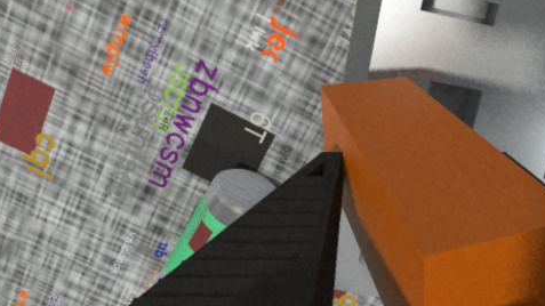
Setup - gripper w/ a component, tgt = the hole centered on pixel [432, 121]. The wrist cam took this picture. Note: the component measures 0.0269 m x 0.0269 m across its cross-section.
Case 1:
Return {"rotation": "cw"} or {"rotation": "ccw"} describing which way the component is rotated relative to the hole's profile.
{"rotation": "ccw"}

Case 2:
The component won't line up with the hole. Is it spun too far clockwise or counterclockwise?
It's spun 12° too far counterclockwise.

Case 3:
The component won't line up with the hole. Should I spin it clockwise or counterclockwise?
Spin it 12° clockwise.

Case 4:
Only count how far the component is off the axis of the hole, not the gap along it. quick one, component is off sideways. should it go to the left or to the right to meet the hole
to the right

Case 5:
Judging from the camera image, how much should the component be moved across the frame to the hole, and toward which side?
22.4 mm toward the right

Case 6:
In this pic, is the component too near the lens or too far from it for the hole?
Too near

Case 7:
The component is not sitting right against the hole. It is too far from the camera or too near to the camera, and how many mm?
Too near to the camera, by 6.6 mm.

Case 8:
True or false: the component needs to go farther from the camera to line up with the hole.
True

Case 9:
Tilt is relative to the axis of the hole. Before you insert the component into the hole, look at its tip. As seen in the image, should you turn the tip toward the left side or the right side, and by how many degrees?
The right side, 22 degrees
